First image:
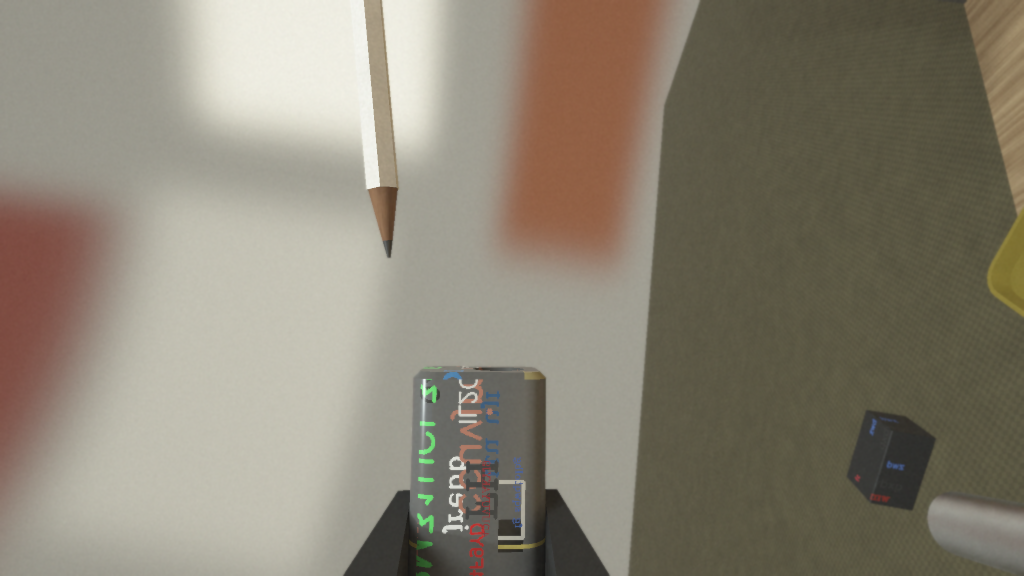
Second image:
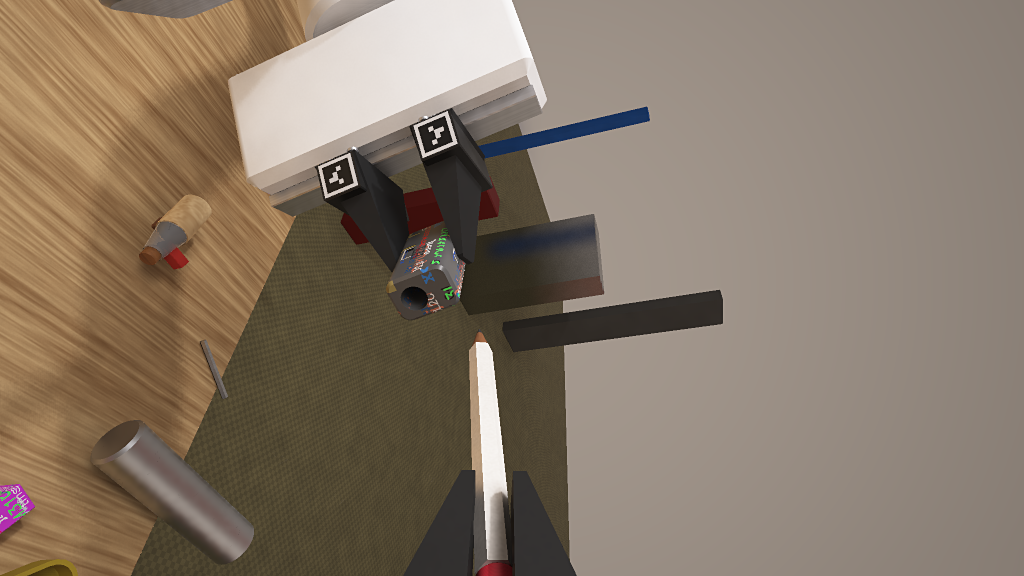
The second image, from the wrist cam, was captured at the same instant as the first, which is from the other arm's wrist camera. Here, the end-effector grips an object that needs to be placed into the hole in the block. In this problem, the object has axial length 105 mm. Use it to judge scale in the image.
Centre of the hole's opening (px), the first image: [498, 369]
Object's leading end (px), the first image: [389, 257]
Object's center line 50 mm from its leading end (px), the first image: [368, 29]
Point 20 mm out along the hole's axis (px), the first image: [499, 268]
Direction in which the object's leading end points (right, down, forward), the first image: [0.09, 1.00, -0.03]
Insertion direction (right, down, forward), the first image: [-0.01, 1.00, -0.09]
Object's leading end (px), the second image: [479, 330]
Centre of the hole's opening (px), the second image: [414, 298]
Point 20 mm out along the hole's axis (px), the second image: [405, 326]
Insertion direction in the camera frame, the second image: [-0.01, -0.45, 0.89]
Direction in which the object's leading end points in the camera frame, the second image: [-0.09, -0.37, 0.92]
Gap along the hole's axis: 22.9 mm
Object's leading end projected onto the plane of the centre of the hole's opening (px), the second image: [482, 297]
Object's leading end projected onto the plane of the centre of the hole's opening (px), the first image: [385, 365]

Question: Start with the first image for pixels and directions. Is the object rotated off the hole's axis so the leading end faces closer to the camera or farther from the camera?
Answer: Farther

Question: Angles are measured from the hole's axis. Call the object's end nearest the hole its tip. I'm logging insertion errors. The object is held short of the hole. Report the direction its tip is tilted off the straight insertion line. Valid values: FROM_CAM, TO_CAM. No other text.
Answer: FROM_CAM

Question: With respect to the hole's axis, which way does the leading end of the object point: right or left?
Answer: Right

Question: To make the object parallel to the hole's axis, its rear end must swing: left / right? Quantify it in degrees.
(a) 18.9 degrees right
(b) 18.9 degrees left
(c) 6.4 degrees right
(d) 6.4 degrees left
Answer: c

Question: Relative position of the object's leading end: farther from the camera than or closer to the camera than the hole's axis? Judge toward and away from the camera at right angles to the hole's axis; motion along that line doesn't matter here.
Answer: Farther

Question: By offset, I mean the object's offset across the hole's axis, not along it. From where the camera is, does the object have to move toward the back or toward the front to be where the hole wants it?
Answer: front

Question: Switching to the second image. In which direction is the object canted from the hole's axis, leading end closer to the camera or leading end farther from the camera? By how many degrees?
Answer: Farther, 6.1 degrees

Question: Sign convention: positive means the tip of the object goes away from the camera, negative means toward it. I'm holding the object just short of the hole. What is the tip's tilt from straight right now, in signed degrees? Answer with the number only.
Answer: 6.1
